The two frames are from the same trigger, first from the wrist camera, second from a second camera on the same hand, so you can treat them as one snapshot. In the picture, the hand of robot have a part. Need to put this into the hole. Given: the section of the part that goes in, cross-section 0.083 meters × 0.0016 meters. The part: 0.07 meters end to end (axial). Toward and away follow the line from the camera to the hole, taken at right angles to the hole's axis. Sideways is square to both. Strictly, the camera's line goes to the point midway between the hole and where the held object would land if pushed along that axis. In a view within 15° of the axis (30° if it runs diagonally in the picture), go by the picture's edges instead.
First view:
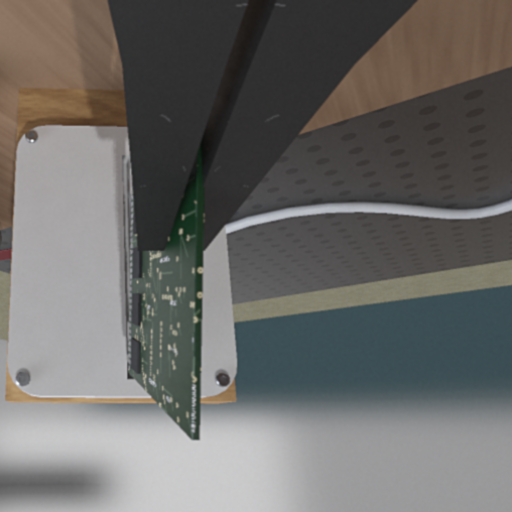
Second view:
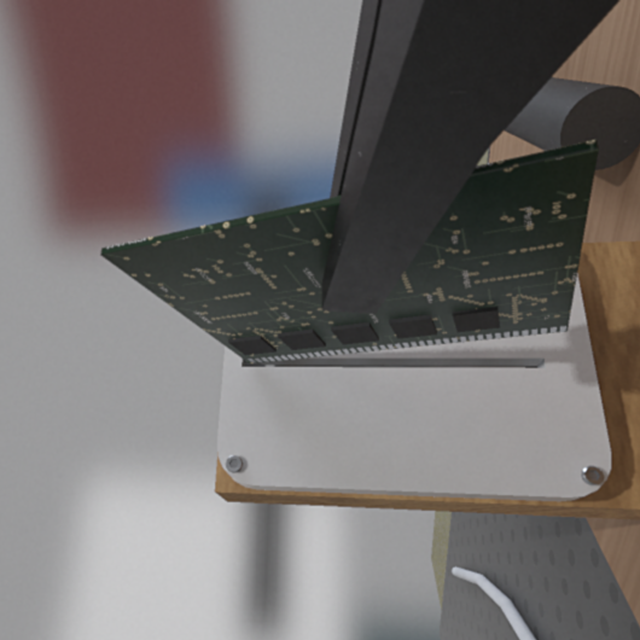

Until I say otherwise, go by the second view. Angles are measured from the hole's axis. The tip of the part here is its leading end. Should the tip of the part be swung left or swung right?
It should be swung left.

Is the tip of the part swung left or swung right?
It's swung right.

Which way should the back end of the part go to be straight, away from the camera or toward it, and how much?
Away from the camera, 6 degrees.

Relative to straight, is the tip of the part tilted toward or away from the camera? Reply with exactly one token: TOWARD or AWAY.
AWAY

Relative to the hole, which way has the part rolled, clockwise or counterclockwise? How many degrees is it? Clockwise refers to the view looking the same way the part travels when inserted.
0°
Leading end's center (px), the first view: (132, 248)
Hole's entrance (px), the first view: (128, 259)
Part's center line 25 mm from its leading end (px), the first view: (148, 241)
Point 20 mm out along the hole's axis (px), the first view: (136, 239)
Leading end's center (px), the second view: (390, 346)
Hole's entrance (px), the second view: (386, 362)
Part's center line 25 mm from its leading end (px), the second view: (368, 311)
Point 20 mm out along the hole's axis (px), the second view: (392, 334)
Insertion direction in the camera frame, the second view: [0.15, 0.39, 0.91]
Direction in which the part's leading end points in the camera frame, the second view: [0.42, 0.33, 0.85]
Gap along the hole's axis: 11.6 mm
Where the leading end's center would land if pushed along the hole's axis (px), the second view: (387, 362)
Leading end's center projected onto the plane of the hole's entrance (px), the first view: (128, 259)
